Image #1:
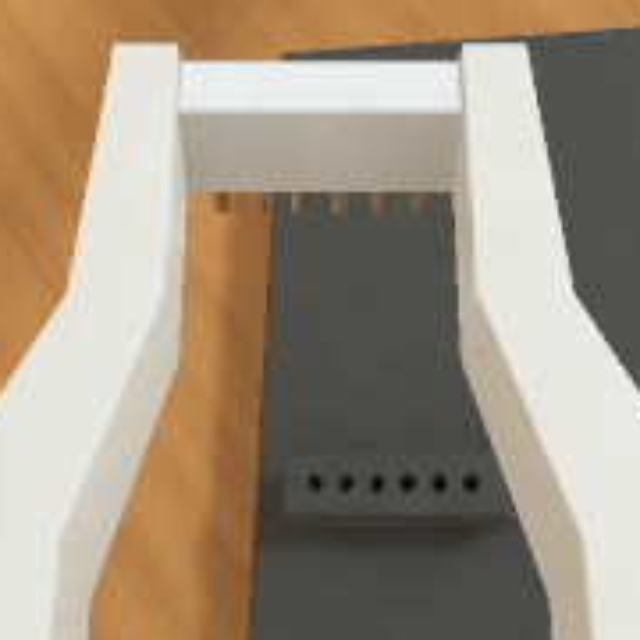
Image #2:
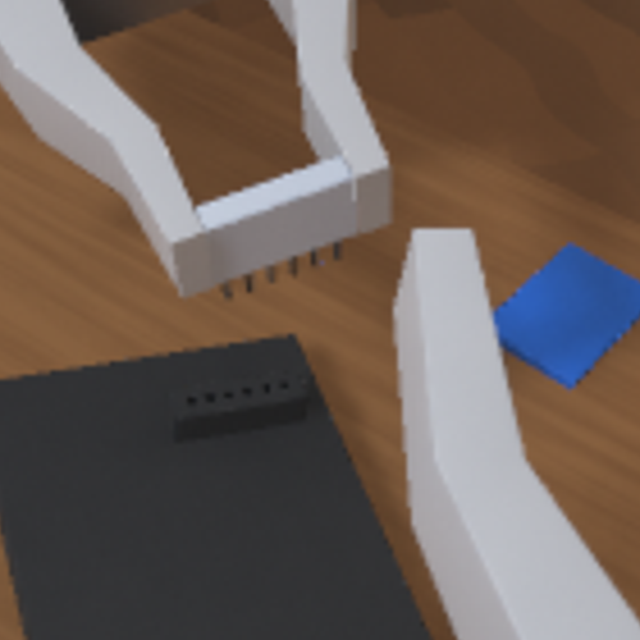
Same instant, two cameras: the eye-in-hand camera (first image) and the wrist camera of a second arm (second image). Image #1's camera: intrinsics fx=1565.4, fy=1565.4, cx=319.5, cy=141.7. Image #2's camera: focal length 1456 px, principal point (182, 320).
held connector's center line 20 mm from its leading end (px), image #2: (273, 193)

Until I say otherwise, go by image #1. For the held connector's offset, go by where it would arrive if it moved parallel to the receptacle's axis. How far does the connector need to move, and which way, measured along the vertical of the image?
15.9 mm toward the bottom
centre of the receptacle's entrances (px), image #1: (391, 483)
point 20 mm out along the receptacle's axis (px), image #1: (349, 446)
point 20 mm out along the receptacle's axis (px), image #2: (250, 313)
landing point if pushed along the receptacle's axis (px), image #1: (416, 340)
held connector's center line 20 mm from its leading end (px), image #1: (320, 86)

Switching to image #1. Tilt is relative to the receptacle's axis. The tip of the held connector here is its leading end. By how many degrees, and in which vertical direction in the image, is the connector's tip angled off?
7.1° down

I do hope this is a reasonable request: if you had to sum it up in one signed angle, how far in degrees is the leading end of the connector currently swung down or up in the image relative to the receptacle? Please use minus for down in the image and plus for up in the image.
-7.1°
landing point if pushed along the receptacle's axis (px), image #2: (252, 464)
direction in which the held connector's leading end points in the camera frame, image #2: [0.13, 0.54, 0.83]

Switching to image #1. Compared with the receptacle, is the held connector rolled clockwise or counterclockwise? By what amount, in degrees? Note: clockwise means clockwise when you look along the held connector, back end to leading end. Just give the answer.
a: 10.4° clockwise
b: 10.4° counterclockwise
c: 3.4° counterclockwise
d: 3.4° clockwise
c

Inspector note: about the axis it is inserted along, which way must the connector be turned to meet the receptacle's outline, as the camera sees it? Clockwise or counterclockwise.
clockwise
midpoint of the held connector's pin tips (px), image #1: (320, 207)
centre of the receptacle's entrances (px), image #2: (239, 392)

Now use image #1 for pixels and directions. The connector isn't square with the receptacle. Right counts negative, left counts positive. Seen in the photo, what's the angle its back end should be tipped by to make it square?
14.1°

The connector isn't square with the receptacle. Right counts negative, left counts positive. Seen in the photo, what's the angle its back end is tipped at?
-14.1°
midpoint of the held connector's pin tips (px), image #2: (283, 276)

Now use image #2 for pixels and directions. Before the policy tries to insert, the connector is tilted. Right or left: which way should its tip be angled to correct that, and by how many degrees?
Left, 9.4 degrees
